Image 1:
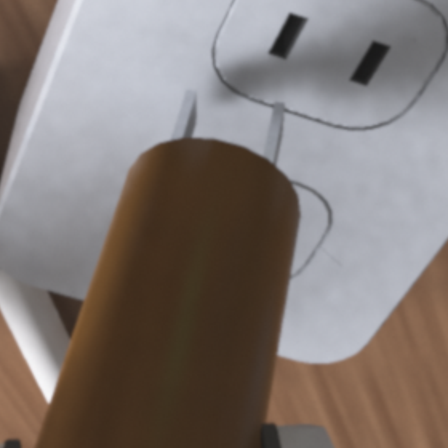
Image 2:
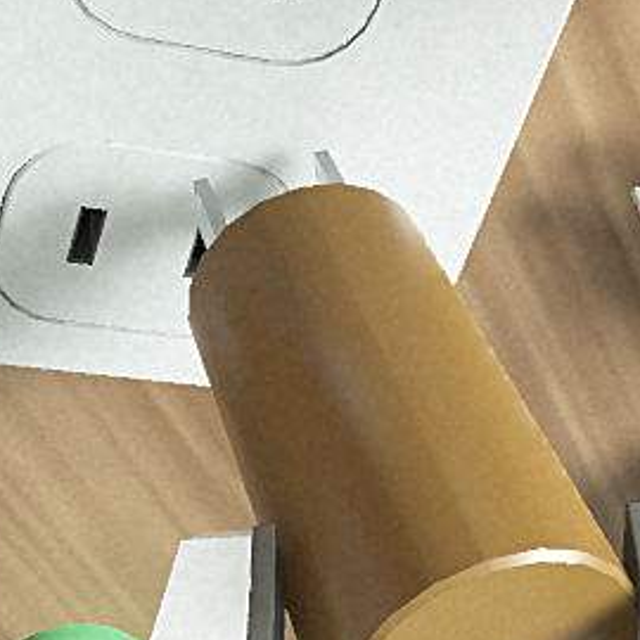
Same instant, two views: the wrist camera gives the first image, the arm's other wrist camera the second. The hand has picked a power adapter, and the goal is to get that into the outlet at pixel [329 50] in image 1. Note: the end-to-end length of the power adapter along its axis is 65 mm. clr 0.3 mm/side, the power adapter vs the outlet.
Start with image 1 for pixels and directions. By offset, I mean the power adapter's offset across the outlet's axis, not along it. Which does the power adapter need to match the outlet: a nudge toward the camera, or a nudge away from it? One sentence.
It needs a nudge toward the camera.
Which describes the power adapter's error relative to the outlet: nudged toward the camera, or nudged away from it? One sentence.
It's nudged away from the camera.
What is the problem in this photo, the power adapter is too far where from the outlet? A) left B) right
A
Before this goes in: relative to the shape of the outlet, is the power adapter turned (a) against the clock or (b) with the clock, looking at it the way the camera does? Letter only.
a
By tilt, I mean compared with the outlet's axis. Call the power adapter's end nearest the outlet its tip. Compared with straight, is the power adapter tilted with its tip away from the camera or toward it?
It's tilted with its tip toward the camera.
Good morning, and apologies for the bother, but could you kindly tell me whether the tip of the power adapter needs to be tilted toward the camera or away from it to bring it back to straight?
Away
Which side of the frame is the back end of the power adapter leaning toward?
Left
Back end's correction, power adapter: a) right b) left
a
